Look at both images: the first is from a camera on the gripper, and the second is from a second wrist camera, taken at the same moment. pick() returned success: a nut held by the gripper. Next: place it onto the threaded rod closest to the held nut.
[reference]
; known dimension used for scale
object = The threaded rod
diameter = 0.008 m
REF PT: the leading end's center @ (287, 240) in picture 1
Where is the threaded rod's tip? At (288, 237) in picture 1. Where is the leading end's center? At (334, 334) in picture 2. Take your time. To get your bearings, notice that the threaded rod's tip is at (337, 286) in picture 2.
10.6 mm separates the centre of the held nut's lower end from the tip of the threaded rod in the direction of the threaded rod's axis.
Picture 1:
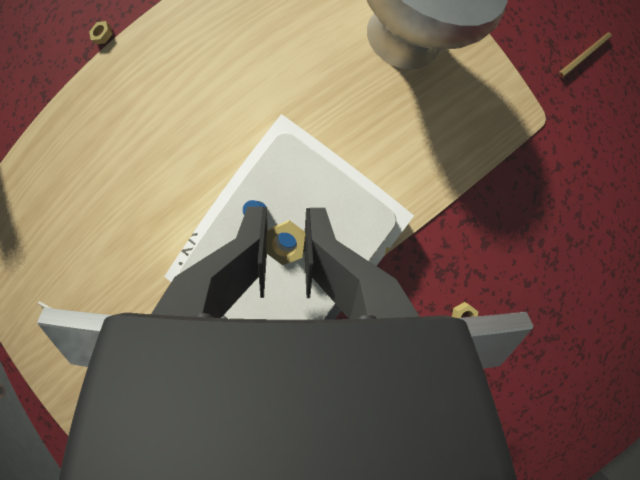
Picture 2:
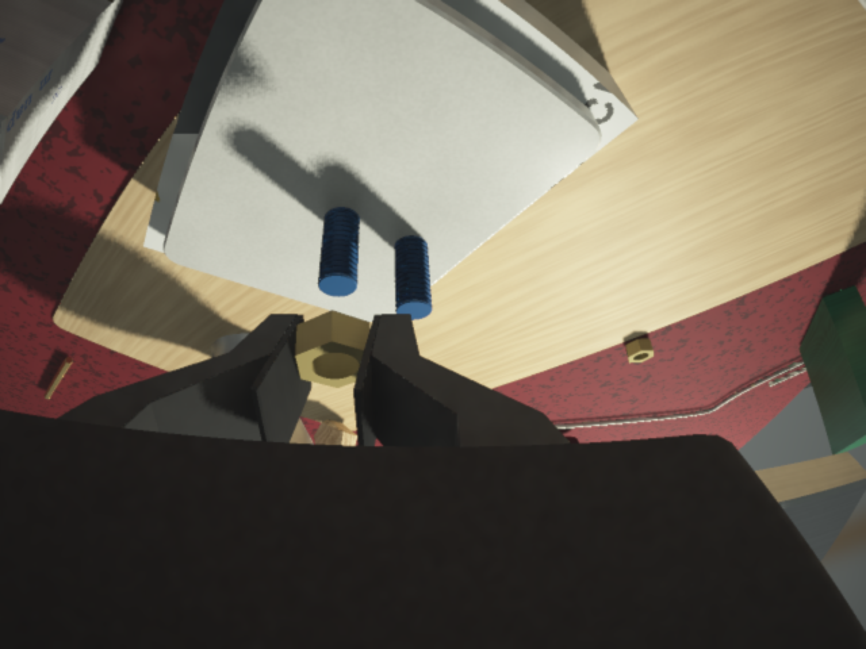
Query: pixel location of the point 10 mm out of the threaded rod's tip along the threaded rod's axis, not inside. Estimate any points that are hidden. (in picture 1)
(287, 239)

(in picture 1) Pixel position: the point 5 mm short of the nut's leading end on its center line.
(285, 243)

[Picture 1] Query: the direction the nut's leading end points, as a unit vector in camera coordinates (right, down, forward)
[0.04, -0.20, 0.98]

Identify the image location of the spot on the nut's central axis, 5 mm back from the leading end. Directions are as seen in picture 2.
(334, 357)

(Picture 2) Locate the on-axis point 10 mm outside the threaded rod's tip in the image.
(335, 332)

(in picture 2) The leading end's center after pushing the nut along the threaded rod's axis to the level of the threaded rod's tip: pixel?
(337, 286)

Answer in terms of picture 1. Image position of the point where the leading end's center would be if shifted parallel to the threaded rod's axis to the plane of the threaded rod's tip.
(288, 238)

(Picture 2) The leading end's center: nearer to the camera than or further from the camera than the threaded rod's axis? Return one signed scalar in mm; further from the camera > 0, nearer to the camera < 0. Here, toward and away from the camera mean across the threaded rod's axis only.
0

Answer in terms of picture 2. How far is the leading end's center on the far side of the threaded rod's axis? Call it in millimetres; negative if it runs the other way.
0

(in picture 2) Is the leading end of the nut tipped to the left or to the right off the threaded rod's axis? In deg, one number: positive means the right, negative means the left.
-2

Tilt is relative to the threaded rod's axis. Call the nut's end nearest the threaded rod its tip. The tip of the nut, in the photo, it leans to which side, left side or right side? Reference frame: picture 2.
left

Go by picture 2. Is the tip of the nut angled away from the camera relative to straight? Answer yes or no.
yes

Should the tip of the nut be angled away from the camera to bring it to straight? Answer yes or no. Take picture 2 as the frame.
no

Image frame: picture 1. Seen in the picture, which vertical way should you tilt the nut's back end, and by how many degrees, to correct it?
Up, 8°
